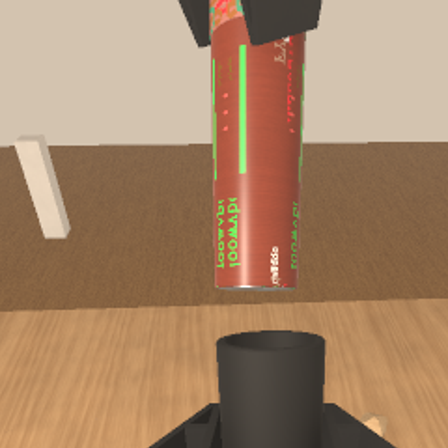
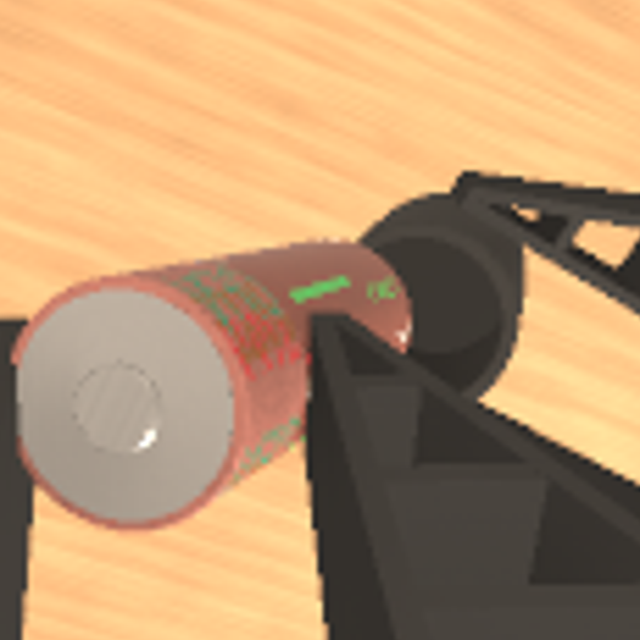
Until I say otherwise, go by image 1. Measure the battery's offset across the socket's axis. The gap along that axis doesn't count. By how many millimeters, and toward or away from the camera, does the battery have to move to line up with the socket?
9.5 mm toward the camera.
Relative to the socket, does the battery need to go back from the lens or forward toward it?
Forward toward the lens, 9.5 mm.
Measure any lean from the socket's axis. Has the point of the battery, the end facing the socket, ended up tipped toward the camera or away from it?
Toward the camera
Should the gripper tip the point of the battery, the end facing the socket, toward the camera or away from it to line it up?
Away from it
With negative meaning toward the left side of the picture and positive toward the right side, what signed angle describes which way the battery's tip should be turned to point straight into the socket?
+1.8°
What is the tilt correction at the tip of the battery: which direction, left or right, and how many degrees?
Right, 1.8°
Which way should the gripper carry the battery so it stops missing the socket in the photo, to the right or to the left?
It should carry it to the right.
